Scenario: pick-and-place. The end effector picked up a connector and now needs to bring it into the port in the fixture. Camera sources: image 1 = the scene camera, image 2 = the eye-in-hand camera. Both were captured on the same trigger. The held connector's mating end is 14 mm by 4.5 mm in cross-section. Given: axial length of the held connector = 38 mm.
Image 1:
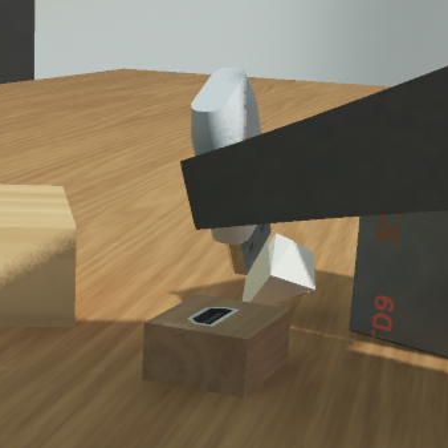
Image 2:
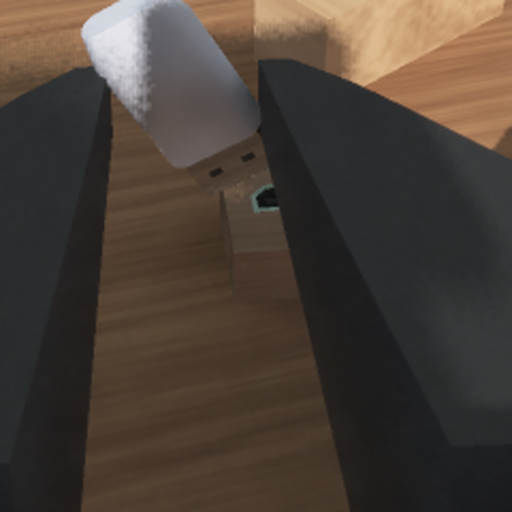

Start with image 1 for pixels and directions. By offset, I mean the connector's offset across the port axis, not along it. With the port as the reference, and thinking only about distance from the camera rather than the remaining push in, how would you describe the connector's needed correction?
Further from the camera
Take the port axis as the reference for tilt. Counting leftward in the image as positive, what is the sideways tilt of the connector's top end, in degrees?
12°
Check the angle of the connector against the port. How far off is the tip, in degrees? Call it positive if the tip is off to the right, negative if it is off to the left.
+12°
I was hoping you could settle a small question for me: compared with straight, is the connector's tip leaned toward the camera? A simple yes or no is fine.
No
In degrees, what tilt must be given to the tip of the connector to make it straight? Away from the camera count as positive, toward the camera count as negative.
-27°
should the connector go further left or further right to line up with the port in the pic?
further left
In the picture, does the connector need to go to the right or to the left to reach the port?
It needs to go to the left.
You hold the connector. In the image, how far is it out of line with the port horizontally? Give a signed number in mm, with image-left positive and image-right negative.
-7.3 mm
